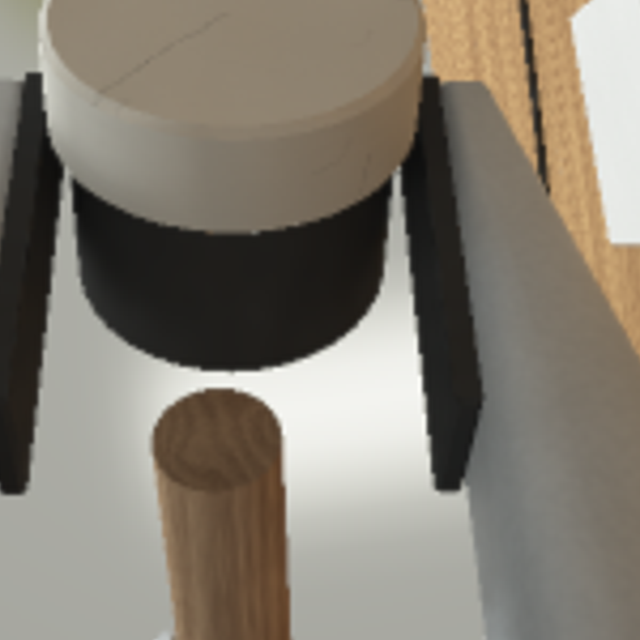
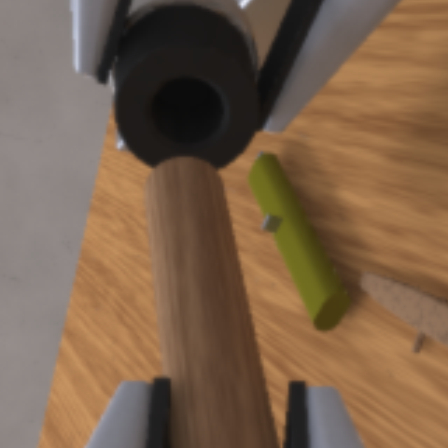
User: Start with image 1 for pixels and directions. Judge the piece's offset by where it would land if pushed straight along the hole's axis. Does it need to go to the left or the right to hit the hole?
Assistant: right
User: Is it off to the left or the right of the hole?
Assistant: left
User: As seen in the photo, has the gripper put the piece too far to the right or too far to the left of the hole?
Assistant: It has put it too far to the left.
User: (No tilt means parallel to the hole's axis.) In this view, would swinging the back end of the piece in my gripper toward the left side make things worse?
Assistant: No
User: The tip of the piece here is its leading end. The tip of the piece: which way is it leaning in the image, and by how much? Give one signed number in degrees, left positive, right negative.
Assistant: 3°
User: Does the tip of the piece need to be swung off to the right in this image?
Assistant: Yes.
